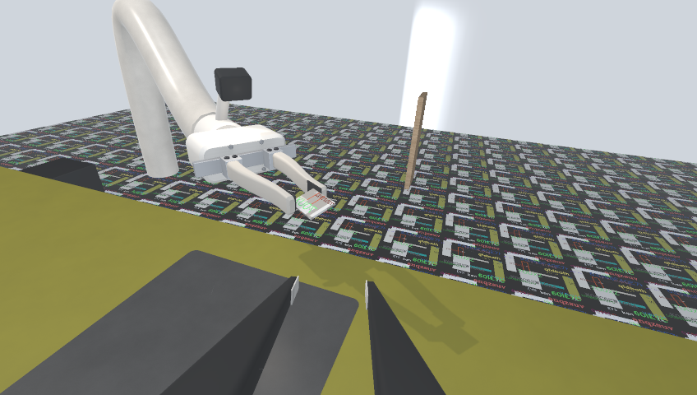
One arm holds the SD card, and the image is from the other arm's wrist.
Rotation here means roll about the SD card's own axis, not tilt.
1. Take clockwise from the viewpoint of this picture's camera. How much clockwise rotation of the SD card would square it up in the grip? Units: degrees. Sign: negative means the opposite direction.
15.8
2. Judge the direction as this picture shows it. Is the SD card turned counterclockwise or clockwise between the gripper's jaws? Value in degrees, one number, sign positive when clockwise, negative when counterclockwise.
-15.8
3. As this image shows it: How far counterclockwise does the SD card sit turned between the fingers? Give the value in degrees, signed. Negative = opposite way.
15.8
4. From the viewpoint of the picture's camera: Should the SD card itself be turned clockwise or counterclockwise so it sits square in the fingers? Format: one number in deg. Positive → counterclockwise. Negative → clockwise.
-15.8
